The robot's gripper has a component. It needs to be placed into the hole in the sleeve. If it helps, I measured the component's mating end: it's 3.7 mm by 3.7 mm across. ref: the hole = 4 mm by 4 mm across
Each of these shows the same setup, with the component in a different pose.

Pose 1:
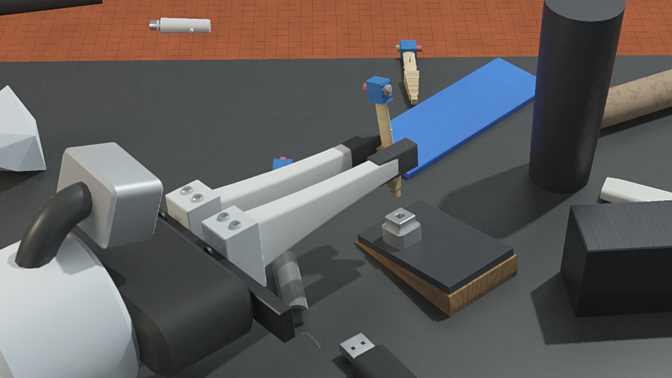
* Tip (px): [396, 195]

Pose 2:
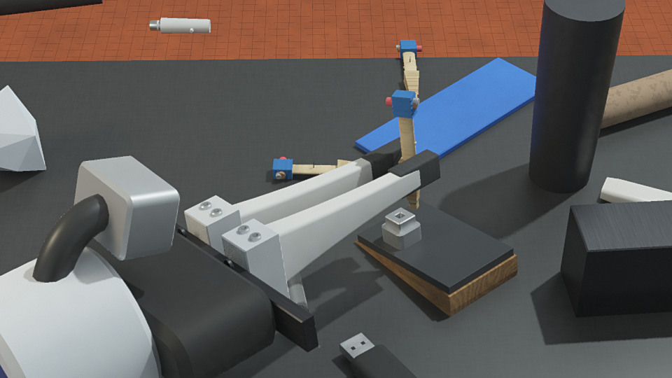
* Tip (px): [414, 207]

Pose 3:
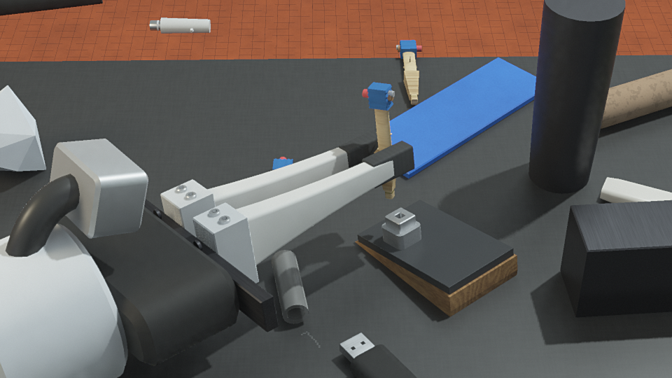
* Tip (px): [390, 196]

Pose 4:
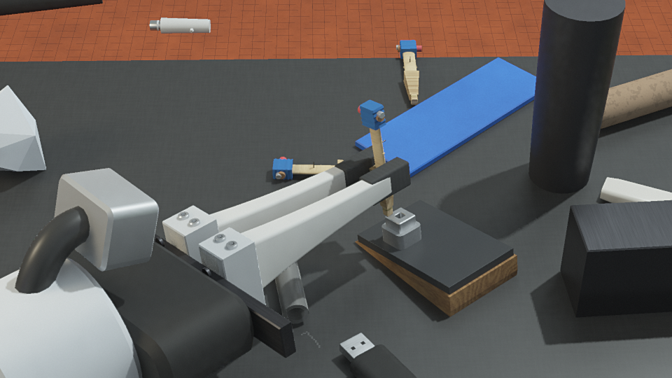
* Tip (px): [388, 213]

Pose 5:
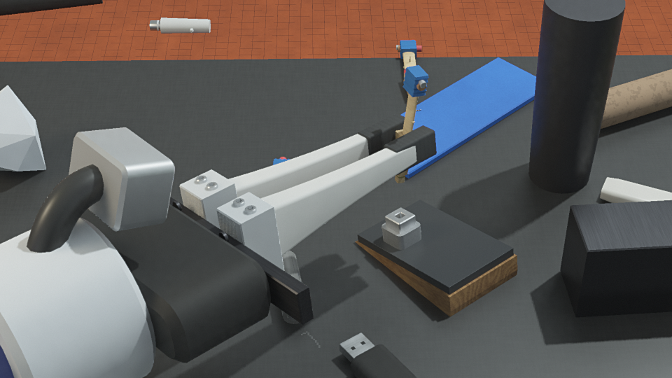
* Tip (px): [399, 180]

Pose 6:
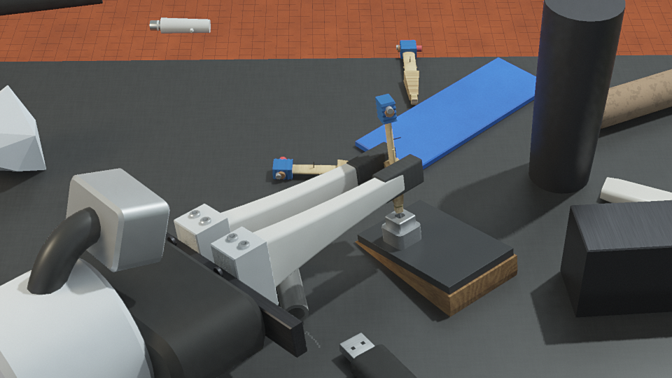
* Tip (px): [398, 211]

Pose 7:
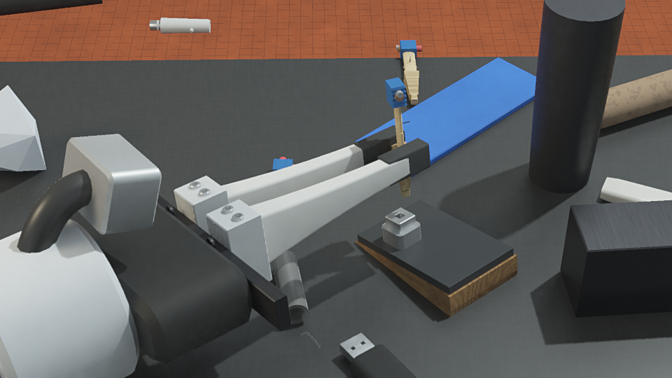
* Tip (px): [405, 194]

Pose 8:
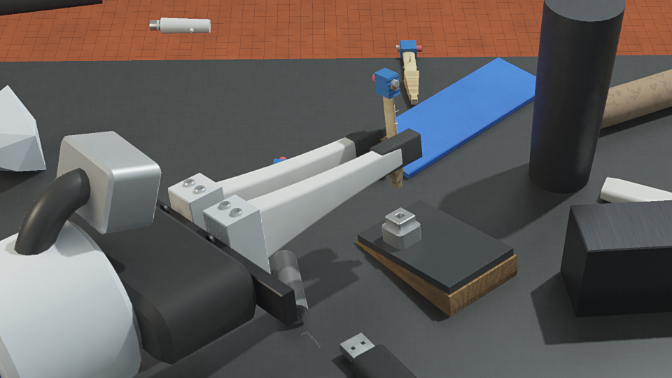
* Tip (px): [397, 186]
